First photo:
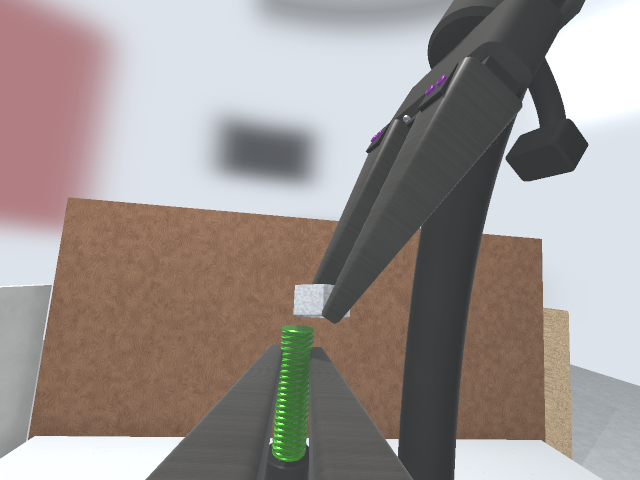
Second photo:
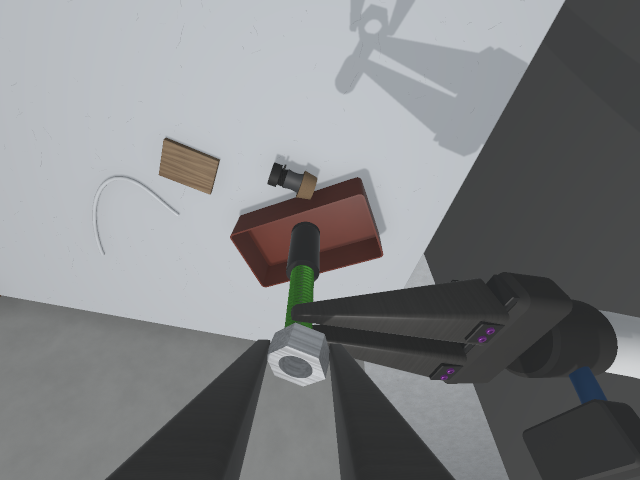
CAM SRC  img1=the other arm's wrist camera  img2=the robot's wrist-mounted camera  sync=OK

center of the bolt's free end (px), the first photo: (298, 327)
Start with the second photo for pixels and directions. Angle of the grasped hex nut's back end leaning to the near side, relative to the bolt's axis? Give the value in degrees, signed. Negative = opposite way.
1
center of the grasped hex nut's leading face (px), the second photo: (303, 343)
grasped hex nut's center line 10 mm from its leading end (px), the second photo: (297, 360)
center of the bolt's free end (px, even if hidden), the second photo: (297, 344)
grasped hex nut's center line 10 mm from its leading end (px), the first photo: (321, 295)
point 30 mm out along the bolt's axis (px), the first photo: (303, 264)
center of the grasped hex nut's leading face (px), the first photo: (320, 316)
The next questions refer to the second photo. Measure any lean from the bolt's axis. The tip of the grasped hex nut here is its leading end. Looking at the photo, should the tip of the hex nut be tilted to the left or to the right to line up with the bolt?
To the left.
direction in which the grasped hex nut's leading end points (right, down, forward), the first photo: [-0.03, 0.96, -0.29]
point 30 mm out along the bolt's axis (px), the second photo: (292, 401)
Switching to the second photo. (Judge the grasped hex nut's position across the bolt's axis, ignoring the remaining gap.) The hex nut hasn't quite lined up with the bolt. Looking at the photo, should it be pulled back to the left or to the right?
It should be pulled back to the left.
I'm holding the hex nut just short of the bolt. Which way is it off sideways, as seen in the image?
Right.
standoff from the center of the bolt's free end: 5.9 mm
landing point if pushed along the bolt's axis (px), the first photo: (319, 329)
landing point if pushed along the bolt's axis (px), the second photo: (303, 333)
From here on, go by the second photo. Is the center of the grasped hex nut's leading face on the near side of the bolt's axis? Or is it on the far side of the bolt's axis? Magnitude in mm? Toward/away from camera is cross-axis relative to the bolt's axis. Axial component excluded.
near side, 9.7 mm
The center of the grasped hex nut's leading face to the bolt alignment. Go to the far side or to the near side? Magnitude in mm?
far side, 9.7 mm
